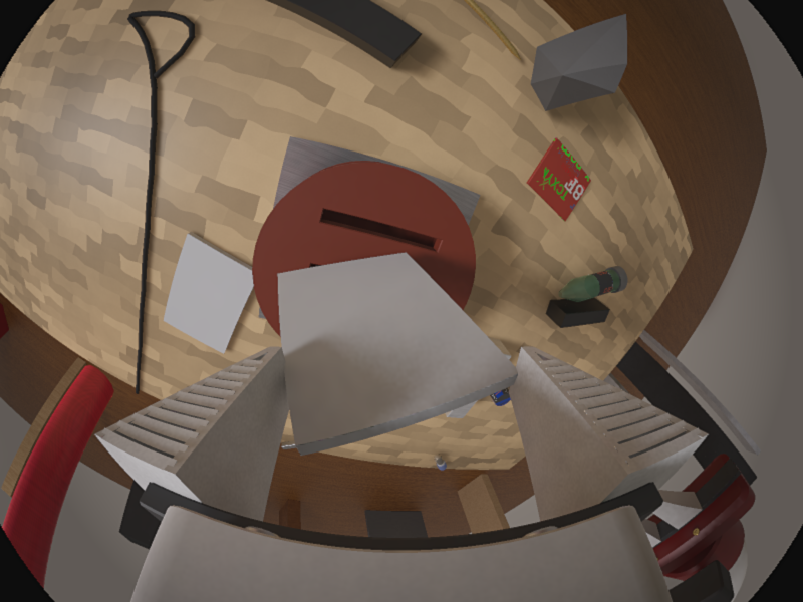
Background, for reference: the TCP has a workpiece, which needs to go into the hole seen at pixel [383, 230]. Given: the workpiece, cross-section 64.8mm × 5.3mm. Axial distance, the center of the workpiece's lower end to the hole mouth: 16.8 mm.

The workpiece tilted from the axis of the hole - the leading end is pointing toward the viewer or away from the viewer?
Toward
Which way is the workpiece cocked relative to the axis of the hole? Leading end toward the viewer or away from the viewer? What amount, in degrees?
6 degrees toward
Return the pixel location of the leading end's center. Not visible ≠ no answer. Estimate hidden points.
(344, 266)
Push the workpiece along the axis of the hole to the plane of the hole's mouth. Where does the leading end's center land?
(344, 254)
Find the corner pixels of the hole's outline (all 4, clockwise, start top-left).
(323, 208), (441, 240), (437, 252), (320, 222)
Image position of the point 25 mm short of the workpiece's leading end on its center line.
(356, 292)
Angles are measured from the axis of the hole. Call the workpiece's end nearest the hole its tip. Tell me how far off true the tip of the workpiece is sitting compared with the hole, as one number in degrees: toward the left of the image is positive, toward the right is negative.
11°
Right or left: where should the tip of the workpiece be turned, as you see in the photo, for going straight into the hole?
right
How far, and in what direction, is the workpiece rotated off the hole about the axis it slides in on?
18 degrees counterclockwise
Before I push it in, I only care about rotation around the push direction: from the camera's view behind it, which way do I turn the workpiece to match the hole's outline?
Clockwise
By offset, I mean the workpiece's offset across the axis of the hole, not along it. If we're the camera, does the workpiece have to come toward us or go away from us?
toward us
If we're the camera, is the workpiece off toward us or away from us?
away from us
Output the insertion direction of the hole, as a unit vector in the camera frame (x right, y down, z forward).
[-0.19, -0.49, 0.85]
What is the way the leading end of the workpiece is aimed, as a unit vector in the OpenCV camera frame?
[-0.38, -0.53, 0.76]
